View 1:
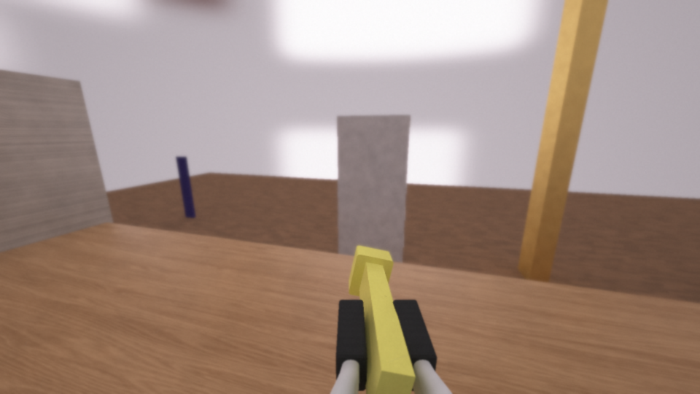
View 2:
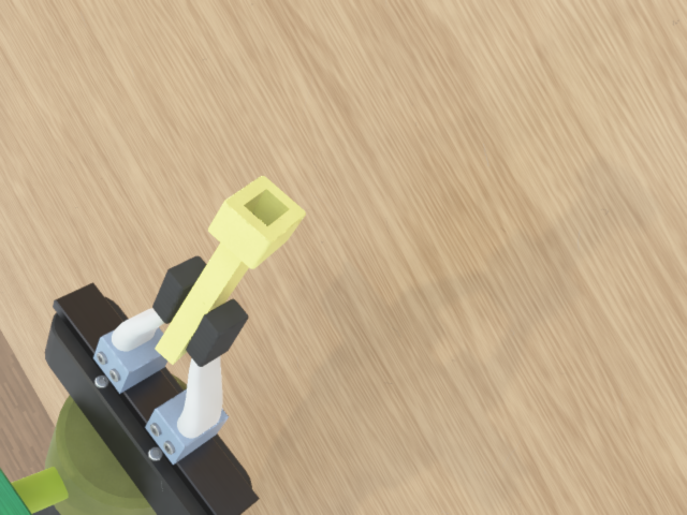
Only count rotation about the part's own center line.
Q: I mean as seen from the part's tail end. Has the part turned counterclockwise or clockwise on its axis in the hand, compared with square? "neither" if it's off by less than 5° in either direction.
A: Clockwise
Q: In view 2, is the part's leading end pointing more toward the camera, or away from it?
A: Toward
